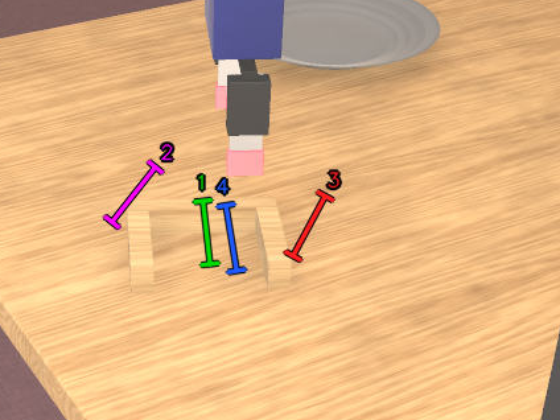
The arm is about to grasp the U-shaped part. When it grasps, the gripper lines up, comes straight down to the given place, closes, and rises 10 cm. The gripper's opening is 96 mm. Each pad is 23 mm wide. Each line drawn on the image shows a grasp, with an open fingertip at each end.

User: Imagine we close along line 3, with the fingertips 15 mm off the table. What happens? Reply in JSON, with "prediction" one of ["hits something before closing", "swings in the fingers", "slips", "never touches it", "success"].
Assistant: {"prediction": "hits something before closing"}
